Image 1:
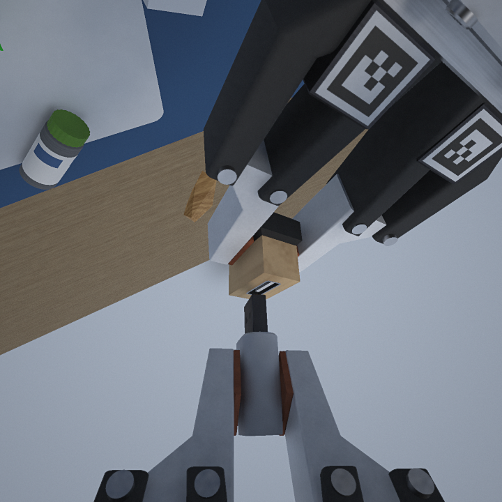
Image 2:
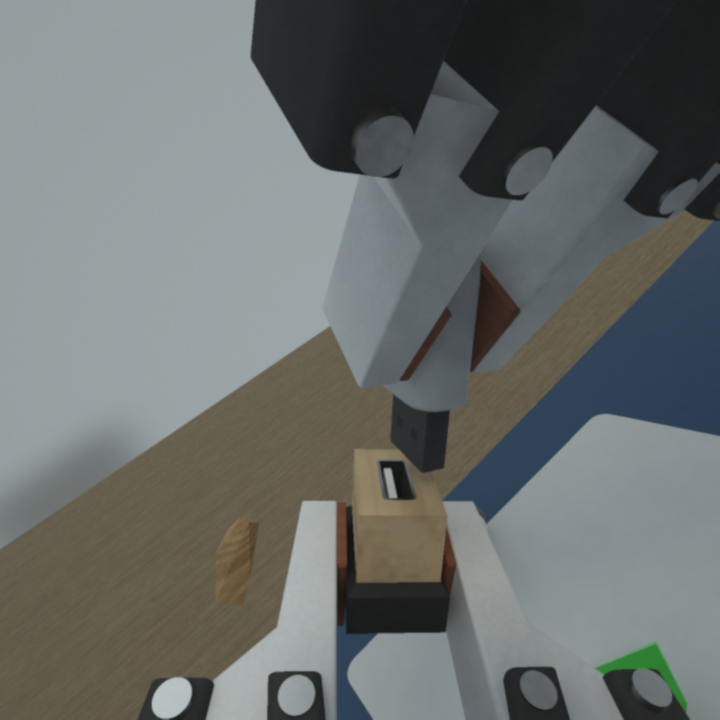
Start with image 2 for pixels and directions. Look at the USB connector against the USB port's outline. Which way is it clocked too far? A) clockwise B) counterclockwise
B
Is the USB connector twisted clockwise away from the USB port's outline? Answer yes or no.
No
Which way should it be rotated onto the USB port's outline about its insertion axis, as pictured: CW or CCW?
CW
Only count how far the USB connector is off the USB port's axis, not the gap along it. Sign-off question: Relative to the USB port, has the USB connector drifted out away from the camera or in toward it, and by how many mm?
Out away from the camera, 1 mm
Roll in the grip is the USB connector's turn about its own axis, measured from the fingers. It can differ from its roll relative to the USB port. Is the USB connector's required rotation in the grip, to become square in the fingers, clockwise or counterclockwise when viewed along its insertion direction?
Counterclockwise
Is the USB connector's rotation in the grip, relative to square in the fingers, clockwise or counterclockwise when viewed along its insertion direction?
Clockwise
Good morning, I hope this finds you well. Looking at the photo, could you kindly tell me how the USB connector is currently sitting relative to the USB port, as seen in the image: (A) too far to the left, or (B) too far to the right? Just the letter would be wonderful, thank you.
B
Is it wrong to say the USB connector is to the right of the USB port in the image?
No
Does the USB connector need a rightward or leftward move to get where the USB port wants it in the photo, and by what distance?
Leftward, 3 mm
